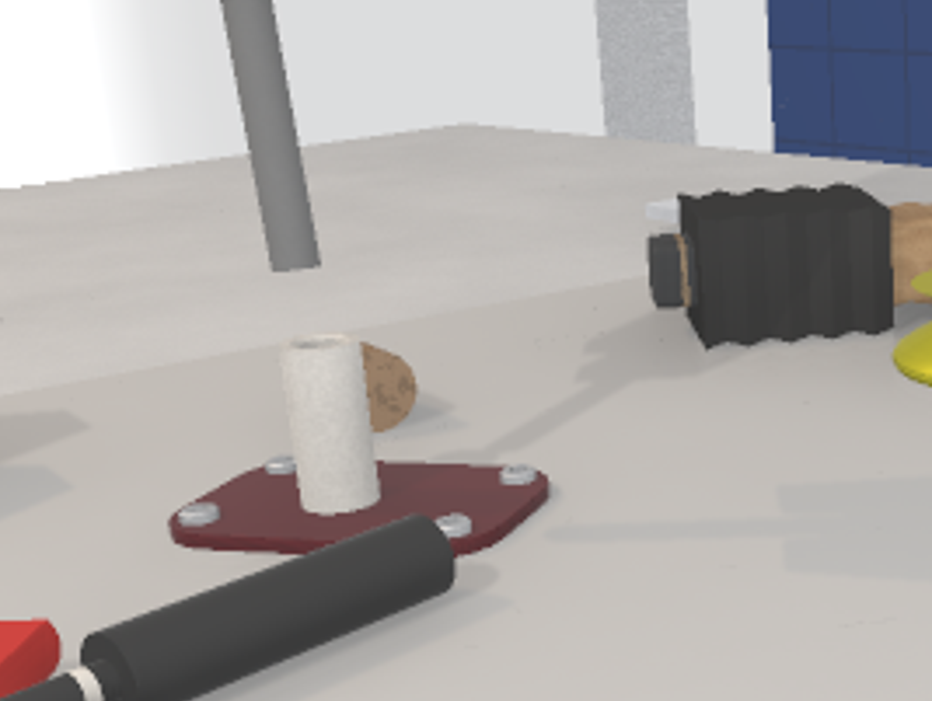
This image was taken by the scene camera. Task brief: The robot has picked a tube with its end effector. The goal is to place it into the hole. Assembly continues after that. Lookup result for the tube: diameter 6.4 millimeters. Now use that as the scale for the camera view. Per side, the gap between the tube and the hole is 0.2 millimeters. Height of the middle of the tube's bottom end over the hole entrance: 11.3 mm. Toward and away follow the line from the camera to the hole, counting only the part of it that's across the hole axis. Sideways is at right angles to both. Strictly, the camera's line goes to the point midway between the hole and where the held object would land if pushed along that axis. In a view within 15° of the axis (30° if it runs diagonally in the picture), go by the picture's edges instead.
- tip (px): x=296, y=269
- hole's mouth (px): x=319, y=341
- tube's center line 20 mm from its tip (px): x=268, y=120
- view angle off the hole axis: 77 deg
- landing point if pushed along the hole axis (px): x=308, y=350
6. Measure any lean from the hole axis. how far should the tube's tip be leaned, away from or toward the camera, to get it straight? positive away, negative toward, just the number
+9°
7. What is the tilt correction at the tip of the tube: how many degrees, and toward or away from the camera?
9° away from the camera
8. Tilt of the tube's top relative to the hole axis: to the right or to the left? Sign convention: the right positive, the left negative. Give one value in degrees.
-3
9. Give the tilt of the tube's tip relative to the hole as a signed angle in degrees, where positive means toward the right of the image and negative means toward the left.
+3°
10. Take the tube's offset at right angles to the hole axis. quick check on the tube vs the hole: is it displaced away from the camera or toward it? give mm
toward the camera, 4.6 mm
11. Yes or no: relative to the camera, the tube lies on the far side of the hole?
No
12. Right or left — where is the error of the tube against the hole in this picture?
Left
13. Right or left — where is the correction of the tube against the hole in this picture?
Right
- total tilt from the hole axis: 10 deg
